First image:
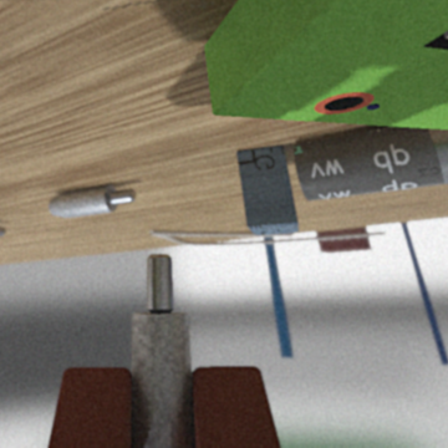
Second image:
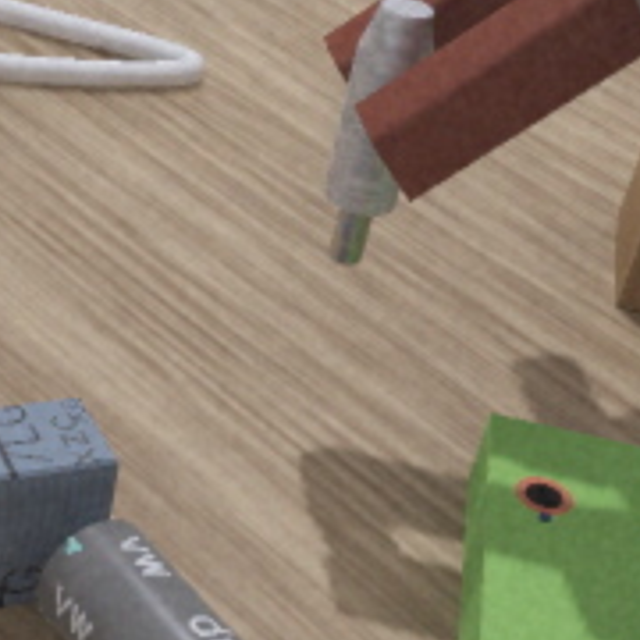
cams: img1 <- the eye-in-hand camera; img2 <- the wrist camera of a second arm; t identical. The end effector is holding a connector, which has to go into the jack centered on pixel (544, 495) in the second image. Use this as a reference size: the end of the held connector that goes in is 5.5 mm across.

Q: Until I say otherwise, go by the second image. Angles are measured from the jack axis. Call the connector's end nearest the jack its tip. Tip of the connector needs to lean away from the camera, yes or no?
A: Yes

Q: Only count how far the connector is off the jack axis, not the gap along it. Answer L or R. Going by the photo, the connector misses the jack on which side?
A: L

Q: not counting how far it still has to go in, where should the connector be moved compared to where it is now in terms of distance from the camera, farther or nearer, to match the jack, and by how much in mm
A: nearer, 17.4 mm
